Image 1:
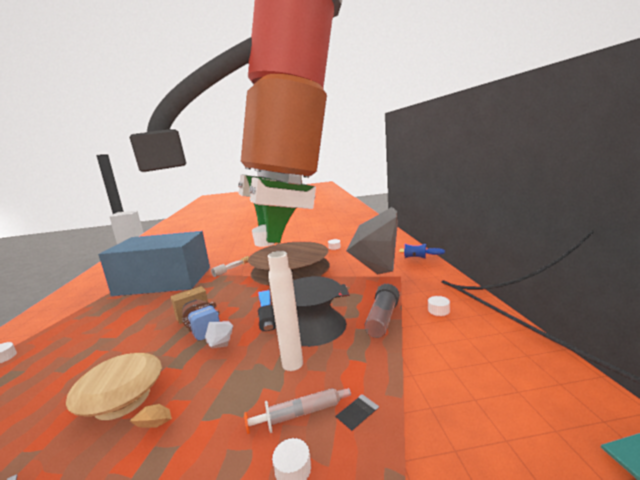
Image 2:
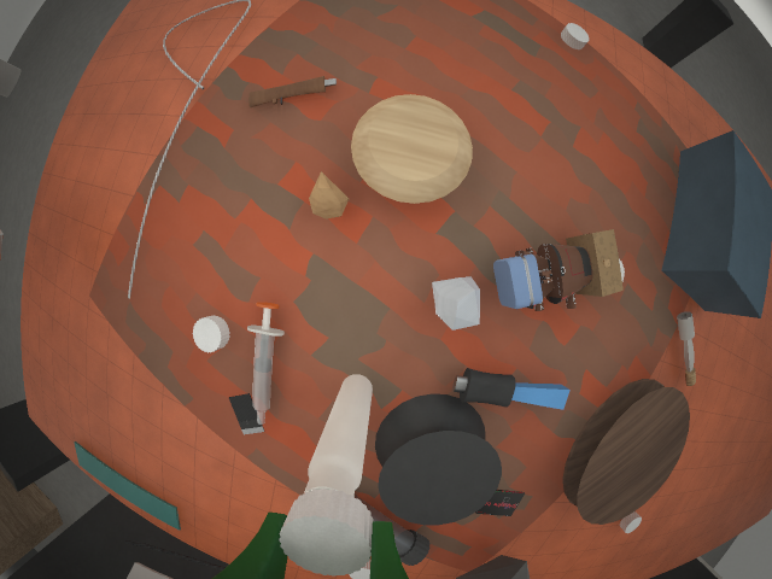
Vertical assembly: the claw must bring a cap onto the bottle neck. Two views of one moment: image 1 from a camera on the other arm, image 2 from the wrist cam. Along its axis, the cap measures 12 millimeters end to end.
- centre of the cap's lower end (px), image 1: (268, 241)
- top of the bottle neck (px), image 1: (277, 254)
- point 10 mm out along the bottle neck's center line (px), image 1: (275, 242)
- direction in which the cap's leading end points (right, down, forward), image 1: [0.16, 0.94, 0.30]
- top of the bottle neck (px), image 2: (326, 505)
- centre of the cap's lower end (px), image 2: (331, 520)
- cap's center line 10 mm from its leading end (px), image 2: (325, 544)
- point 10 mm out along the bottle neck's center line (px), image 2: (320, 527)
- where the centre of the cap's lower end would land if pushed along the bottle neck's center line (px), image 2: (337, 495)
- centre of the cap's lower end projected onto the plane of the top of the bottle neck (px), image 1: (270, 254)

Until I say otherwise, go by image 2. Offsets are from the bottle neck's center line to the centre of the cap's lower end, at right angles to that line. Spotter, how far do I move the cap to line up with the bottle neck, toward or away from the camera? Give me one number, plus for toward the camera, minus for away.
-5.5 mm

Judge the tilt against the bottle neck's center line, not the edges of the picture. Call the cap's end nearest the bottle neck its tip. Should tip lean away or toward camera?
toward

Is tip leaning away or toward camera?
away

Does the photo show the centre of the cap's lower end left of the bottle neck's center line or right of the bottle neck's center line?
right

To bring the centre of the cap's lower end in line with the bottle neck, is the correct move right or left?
left
